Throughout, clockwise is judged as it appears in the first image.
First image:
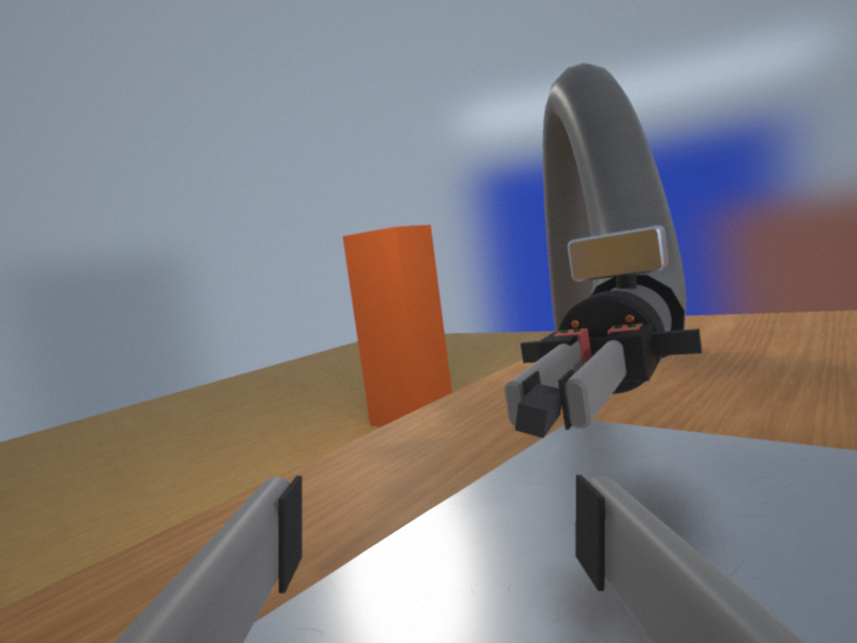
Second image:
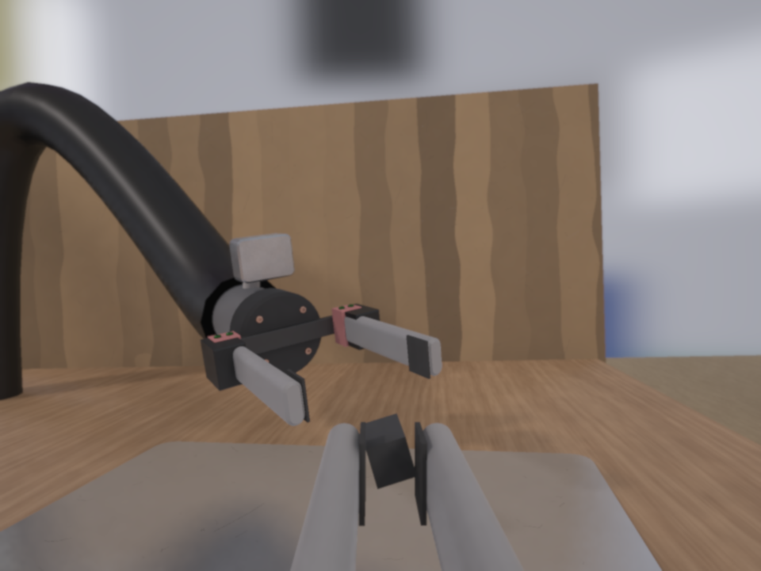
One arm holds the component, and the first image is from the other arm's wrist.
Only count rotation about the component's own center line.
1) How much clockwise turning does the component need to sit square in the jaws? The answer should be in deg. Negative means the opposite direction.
-16.6
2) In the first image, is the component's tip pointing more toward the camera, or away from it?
toward
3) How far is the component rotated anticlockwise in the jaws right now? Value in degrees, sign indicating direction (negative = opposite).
-16.6
